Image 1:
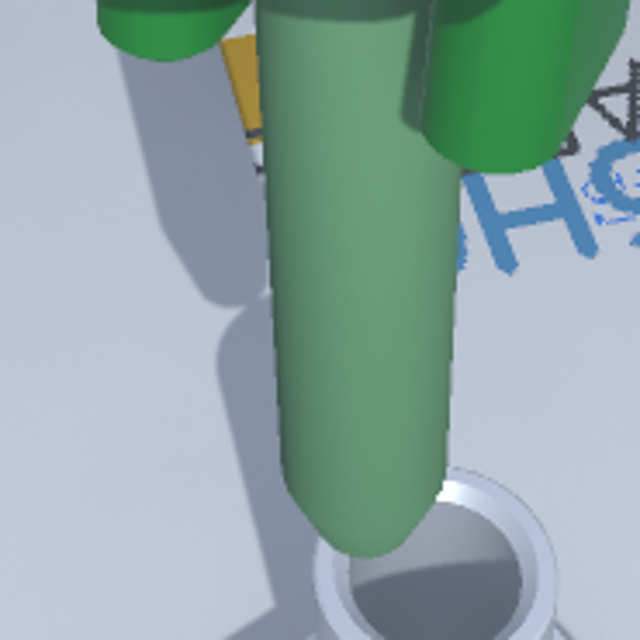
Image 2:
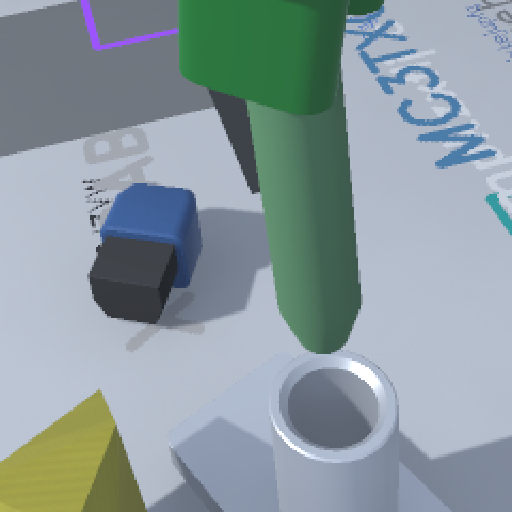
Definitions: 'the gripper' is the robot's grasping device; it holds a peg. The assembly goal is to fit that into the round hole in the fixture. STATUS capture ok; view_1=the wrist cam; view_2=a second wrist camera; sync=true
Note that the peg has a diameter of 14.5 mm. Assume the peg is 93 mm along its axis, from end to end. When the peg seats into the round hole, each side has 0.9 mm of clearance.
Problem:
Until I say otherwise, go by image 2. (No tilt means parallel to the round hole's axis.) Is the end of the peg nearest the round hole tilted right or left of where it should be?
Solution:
right
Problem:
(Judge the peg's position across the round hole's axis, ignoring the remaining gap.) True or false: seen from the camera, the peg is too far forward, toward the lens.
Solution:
False
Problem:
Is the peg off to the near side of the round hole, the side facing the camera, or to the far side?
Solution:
far
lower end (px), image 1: x=363, y=511
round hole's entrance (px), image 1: x=434, y=567
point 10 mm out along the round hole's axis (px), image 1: x=436, y=509
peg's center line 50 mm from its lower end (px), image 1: x=362, y=165
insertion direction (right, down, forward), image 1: [0.09, 0.73, 0.68]
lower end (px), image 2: x=323, y=332
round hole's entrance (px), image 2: x=332, y=401
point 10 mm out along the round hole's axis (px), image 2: x=330, y=365
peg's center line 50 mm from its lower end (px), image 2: x=297, y=116
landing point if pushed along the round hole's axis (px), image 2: x=325, y=370
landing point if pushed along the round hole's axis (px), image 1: x=364, y=572
